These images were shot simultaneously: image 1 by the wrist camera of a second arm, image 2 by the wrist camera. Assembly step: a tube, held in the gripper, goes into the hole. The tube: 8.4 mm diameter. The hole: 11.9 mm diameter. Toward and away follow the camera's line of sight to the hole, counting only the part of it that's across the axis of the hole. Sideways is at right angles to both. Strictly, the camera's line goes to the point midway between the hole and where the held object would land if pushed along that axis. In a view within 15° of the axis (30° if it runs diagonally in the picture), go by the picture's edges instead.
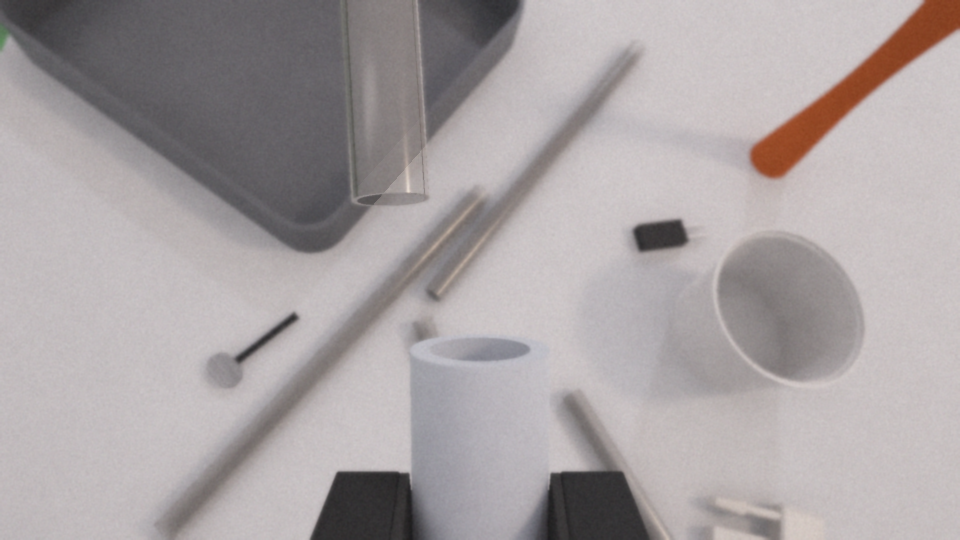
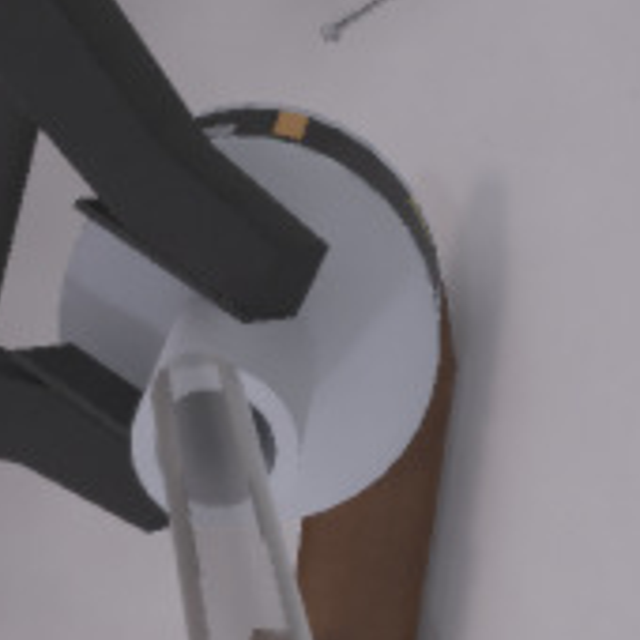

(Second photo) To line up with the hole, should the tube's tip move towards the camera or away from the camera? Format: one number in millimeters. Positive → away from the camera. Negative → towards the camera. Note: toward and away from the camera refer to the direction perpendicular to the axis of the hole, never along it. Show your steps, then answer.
The second photo: leading end at (198, 398), hole at (215, 448)
The first photo: leading end at (391, 199), hole at (479, 348)
Let g be the gap along the axis, d the offset away from the second photo's camera, and s the offset to the right in the second photo
s ≈ -2.9 mm
In the second photo it looks -3.7 mm out along the axis: 0.33 g + 0.94 d + 0.02 s = -3.7
In the first photo it looks 16.0 mm out along the axis: 0.97 g + 0.03 d + 0.23 s = 16.0
Solving: g = 17.5 mm, d = -10.0 mm
So: 10.0

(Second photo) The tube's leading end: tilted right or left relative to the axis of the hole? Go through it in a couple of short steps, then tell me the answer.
Leading end at (198, 398)
30 mm back along its center line: (223, 518)
If it were straight, that would be at (157, 515)
The difference has a component of 63.9 px right
At about 13.04 px/mm, that's 63.9 / 13.04 = 4.9 mm
Its tail end leans asin(4.9 / 30) = 9° that way, so its leading end points left
So: Left
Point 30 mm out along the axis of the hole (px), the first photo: (479, 87)
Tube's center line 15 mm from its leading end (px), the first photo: (383, 64)
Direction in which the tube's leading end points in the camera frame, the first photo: [0.07, 1.00, -0.05]
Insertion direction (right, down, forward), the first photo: [0.00, 0.99, 0.11]
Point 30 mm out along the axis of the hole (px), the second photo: (180, 560)
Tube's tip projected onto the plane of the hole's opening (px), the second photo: (218, 343)
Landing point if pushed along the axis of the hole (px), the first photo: (393, 357)
